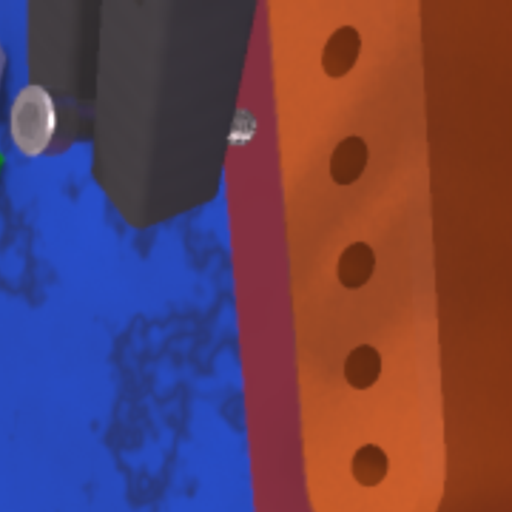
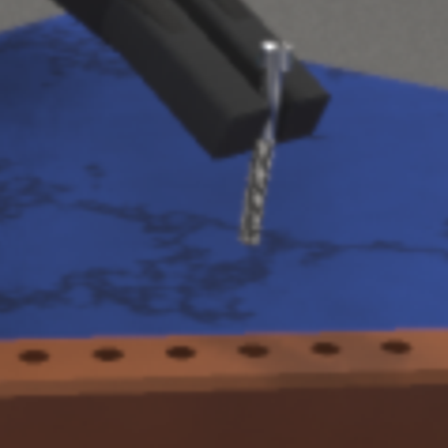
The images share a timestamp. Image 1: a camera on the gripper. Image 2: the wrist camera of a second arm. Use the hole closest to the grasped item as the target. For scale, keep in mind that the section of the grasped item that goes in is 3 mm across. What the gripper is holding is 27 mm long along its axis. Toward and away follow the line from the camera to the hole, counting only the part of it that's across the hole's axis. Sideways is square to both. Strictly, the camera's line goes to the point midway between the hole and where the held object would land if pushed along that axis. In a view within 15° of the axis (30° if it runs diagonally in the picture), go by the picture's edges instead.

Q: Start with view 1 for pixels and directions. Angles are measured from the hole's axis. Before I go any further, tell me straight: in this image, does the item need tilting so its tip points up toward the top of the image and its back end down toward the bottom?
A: No
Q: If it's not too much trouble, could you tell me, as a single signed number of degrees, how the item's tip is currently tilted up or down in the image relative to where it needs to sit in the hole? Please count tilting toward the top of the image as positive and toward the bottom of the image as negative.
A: +4°
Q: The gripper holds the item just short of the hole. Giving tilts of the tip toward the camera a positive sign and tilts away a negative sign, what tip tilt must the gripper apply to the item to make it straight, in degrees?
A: +7°
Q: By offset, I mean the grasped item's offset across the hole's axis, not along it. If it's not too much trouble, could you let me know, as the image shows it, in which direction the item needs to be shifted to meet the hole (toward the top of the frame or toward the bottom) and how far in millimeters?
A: Toward the bottom of the frame, 1.2 mm
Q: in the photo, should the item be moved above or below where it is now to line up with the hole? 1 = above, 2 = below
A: 2
